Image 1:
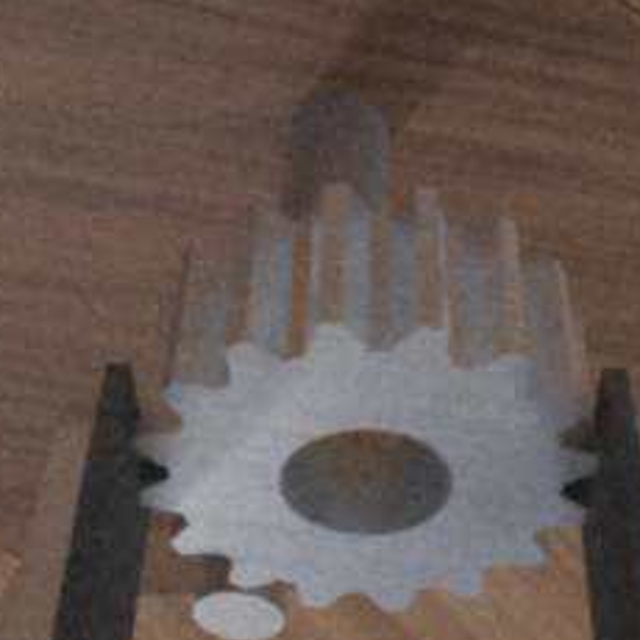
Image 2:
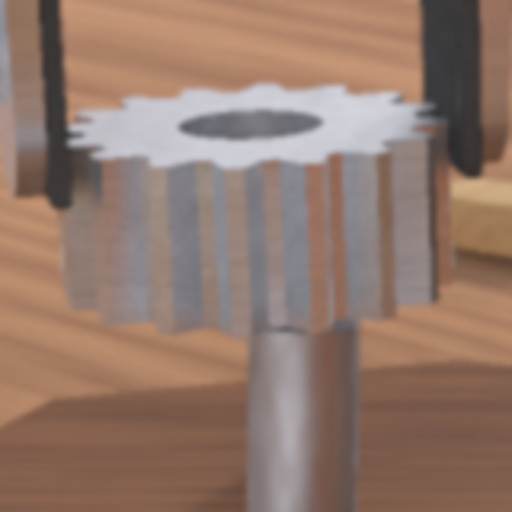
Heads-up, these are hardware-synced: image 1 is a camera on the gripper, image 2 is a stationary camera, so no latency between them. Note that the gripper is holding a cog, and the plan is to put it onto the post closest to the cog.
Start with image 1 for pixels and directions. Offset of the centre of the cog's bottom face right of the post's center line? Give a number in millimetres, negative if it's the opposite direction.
4
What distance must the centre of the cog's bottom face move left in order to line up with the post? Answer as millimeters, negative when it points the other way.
4
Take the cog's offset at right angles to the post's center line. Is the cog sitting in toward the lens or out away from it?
in
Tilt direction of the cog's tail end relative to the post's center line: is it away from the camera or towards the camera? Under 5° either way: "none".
none
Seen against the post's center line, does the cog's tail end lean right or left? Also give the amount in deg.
2° right
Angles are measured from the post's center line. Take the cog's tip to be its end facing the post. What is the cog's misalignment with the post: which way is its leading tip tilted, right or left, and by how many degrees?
Left, 2 degrees
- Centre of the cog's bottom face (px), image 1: (367, 345)
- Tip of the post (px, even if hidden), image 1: (317, 328)
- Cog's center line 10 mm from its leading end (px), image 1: (366, 439)
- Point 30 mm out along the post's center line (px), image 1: (284, 633)
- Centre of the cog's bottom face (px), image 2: (258, 286)
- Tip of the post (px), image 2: (302, 320)
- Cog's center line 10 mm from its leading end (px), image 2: (253, 174)
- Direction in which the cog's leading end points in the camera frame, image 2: [0.03, 0.94, 0.33]
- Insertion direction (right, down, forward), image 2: [-0.01, 0.95, 0.31]
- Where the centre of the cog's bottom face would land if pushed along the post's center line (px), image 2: (258, 328)
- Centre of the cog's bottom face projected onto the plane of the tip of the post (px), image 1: (370, 312)
